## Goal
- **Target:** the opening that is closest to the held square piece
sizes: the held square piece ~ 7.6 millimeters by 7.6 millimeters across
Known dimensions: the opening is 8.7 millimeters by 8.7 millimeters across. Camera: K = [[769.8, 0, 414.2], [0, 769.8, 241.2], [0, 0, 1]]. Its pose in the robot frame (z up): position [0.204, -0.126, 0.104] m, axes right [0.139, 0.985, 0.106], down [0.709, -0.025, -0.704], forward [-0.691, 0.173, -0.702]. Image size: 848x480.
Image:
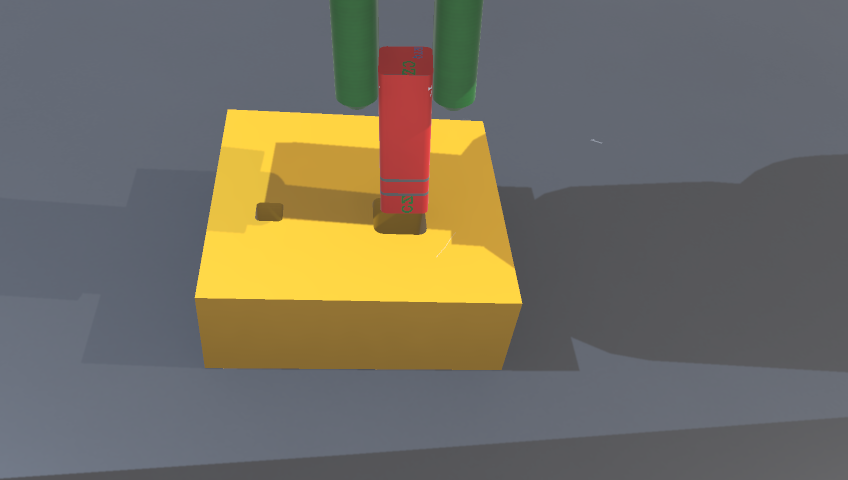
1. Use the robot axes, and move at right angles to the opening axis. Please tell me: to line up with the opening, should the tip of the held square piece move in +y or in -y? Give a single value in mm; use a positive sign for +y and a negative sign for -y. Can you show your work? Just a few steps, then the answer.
Move right ≈ -0.4 mm, along [0.21, 0.98, 0.00]
Move away from the camera ≈ -1.1 mm, along [-0.98, 0.21, 0.00]
y: -0.4 × 0.98 + -1.1 × 0.21 = -0.6 mm
So: -0.6
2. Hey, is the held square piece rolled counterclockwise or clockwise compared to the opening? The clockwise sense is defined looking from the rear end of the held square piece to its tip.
clockwise
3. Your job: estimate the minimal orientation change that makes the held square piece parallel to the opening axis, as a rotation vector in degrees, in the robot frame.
[-5, 1, 0]
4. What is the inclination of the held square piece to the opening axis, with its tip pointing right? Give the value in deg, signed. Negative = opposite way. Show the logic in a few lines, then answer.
Tip at (404, 197)
20 mm back along its center line: (405, 93)
If it were straight, that would be at (417, 95)
The difference has a component of 12.4 px left
At about 6.9 px/mm, that's 12.4 / 6.9 = 1.8 mm
Its rear end leans asin(1.8 / 20) = 5° that way, so its tip points right
So: +5
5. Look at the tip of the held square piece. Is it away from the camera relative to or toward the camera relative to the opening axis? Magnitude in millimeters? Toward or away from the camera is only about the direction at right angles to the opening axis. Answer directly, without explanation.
1.1 mm away
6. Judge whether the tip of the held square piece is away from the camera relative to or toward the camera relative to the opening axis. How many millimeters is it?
1.1 mm away
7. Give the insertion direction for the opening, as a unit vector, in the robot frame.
[0.00, 0.00, -1.00]
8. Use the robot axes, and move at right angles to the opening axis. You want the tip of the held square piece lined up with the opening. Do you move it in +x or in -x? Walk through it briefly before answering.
Move right ≈ -0.4 mm, along [0.21, 0.98, 0.00]
Move away from the camera ≈ -1.1 mm, along [-0.98, 0.21, 0.00]
x: -0.4 × 0.21 + -1.1 × -0.98 = 1.0 mm
So: +x
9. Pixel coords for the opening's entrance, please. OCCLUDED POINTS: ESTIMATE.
(399, 215)
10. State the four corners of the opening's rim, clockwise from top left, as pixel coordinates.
(372, 197), (423, 199), (427, 235), (373, 233)
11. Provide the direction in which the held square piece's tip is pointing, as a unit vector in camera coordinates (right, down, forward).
[-0.02, 0.72, 0.70]
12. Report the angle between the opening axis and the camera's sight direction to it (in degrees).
47
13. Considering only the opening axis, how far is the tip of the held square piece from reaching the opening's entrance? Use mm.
3.1 mm
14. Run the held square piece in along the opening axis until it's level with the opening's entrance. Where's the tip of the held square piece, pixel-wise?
(402, 211)
